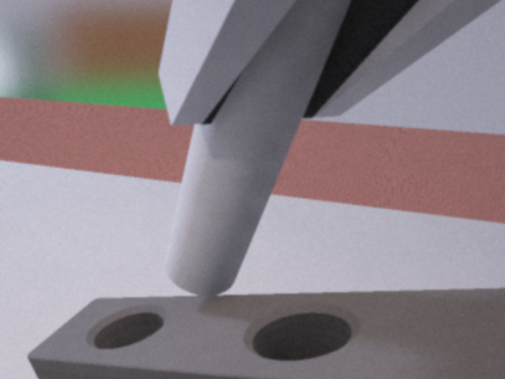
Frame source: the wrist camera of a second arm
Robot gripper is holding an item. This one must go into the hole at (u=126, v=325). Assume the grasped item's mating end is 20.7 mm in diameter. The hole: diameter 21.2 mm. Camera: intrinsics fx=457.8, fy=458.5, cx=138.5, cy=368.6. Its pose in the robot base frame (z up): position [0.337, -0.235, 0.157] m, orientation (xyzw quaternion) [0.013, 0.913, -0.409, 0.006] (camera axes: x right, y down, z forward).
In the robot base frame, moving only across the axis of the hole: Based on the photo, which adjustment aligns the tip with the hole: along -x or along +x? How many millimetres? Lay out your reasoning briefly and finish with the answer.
Move right ≈ -24.3 mm, along [-0.96, -0.10, 0.26]
Move to the far side ≈ -5.2 mm, along [0.05, -0.98, -0.19]
x: -24.3 × -0.96 + -5.2 × 0.05 = 23.1 mm
Answer: +x, 23.1 mm
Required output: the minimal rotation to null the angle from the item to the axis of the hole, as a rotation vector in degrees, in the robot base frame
[25, 24, -3]
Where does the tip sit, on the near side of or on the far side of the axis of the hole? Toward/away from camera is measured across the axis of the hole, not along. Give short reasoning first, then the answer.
Tip at (199, 271), hole at (126, 325)
Gap along the axis ≈ 7.0 mm
Pushed straight in, it lands at (205, 293)
Its miss has a component of 7.4 px to the far side
Scale that way ≈ 1.42 px/mm
Offset = 7.4 / 1.42 = 5.2 mm
Answer: far side
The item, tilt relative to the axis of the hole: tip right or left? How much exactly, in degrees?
left, 20°
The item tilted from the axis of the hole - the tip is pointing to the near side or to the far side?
far side
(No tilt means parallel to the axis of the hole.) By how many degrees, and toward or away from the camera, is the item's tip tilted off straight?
28 degrees, away from the camera.
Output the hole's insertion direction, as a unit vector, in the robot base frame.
[-0.27, 0.17, -0.95]
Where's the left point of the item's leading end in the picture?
(168, 273)
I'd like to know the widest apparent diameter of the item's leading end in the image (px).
65 px
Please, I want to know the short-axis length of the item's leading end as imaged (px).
45 px
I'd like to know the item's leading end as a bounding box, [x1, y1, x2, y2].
[167, 248, 231, 295]
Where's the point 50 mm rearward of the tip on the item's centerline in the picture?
(258, 83)
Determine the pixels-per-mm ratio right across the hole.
3.5
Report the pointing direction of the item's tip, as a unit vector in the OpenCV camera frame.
[-0.12, 0.55, 0.83]
